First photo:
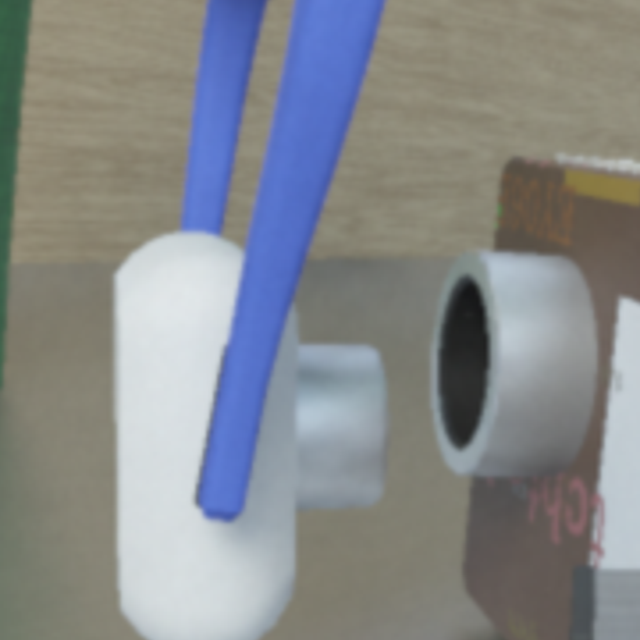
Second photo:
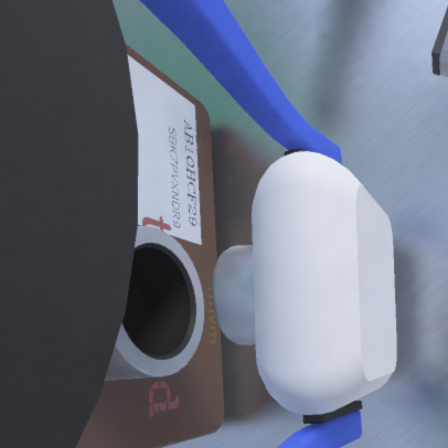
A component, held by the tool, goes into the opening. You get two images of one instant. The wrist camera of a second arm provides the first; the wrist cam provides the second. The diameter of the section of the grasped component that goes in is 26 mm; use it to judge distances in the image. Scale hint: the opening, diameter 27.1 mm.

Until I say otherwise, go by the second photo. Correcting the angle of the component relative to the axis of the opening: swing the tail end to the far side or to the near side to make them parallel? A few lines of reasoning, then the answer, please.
If it were straight, the component would be seen about 61° from end-on
It's seen about 64° from end-on
Its tail end leans 64 - 61 = 3° to the far side, so its leading end points to the near side
=> near side

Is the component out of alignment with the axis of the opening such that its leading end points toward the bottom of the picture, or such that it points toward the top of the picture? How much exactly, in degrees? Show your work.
Leading end at (236, 295)
30 mm back along its center line: (347, 290)
If it were straight, that would be at (345, 285)
The difference has a component of 5.0 px toward the bottom of the picture
At about 3.91 px/mm, that's 5.0 / 3.91 = 1.3 mm
Its tail end leans asin(1.3 / 30) = 2° that way, so its leading end points toward the top of the picture
=> up, 2°

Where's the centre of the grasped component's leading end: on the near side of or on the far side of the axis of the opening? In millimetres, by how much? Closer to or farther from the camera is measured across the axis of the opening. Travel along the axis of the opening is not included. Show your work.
The second photo: leading end at (236, 295), opening at (160, 301)
The first photo: leading end at (373, 425), opening at (462, 362)
Let g be the gap along the axis, d the offset away from the second photo's camera, and s the offset downward in the second photo
s ≈ 0.4 mm
In the second photo it looks 17.8 mm out along the axis: 0.81 g + 0.59 d = 17.8
In the first photo it looks 10.6 mm across the axis (down is positive): 1.0 d - 0.03 s = 10.6
Solving: g = 14.2 mm, d = 10.6 mm
=> far side, 10.6 mm
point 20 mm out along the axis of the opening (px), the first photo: (341, 357)
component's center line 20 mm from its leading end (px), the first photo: (244, 428)
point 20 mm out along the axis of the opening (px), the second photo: (235, 294)
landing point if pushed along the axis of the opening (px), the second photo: (187, 300)
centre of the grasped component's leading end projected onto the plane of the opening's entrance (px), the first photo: (458, 426)

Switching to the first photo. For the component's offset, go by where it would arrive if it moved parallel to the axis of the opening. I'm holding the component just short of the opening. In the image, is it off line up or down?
down

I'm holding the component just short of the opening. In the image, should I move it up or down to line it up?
up

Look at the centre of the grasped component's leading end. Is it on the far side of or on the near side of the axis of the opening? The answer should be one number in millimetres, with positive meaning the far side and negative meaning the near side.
0.9

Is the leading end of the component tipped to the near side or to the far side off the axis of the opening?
near side

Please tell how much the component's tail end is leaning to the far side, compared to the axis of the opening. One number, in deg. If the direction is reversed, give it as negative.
3
